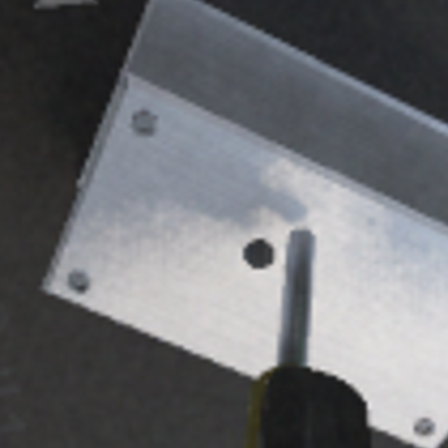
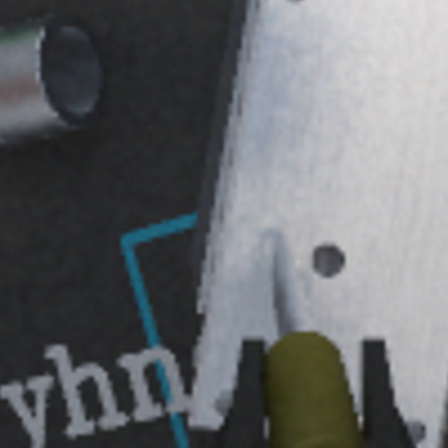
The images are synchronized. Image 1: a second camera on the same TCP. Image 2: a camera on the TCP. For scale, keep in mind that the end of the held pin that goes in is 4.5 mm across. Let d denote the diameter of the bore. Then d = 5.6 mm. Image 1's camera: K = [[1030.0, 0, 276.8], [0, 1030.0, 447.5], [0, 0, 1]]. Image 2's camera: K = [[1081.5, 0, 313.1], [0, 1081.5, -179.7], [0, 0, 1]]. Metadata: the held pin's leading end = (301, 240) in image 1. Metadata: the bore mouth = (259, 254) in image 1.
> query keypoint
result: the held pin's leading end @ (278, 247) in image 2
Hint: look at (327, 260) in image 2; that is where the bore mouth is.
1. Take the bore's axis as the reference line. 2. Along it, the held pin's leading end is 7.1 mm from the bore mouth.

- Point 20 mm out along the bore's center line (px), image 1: (252, 317)
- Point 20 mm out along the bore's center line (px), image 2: (334, 316)
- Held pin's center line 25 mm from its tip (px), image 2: (293, 321)
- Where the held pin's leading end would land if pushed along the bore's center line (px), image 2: (278, 230)
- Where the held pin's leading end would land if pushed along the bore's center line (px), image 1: (302, 220)
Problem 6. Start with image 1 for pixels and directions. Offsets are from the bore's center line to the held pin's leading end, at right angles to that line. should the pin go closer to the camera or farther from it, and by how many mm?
farther from the camera, 7 mm
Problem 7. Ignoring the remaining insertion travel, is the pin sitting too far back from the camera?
No.
